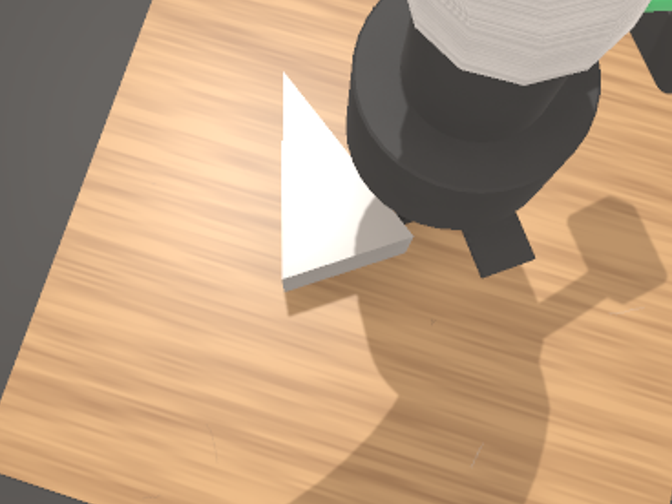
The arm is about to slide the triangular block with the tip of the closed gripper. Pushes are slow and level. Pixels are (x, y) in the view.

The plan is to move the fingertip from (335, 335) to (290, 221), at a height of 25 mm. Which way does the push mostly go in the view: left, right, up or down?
up

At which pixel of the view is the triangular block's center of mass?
(325, 203)

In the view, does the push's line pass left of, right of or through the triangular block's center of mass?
Left of it

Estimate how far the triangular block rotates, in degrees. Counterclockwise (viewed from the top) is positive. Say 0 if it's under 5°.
-18
